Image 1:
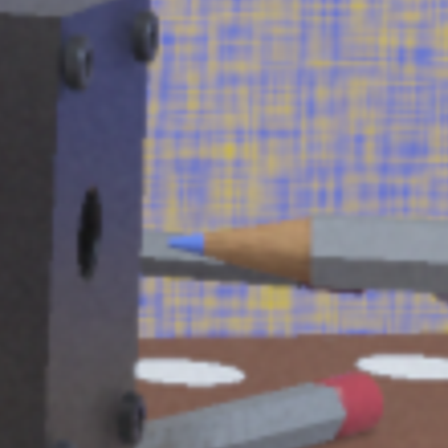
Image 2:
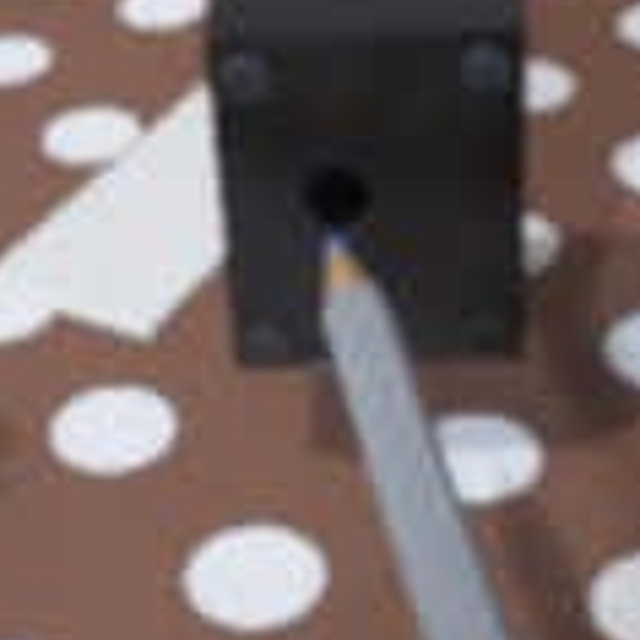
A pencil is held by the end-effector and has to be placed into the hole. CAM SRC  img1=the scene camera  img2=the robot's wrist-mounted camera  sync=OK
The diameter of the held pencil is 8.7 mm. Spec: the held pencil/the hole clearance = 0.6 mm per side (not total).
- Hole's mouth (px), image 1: (89,234)
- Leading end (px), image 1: (168,243)
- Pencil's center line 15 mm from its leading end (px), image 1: (301,249)
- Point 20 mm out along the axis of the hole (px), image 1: (261,250)
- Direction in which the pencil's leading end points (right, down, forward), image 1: [-0.99, -0.02, 0.12]
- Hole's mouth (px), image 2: (338,200)
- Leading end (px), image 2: (332,240)
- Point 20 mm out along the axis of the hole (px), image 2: (337,286)
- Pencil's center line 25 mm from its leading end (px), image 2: (370,352)
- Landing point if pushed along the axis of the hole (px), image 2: (333,200)
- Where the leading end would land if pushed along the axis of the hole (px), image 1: (88,235)
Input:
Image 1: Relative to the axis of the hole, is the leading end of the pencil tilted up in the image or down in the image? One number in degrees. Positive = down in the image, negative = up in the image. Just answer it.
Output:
2
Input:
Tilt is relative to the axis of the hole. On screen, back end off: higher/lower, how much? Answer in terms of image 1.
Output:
Higher, 2°
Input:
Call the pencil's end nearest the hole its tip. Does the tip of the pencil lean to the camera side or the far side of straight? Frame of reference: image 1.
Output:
It leans to the camera side, by 11°.
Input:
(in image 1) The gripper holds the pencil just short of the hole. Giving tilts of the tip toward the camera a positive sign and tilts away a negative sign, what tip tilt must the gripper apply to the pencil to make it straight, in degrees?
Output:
-11°
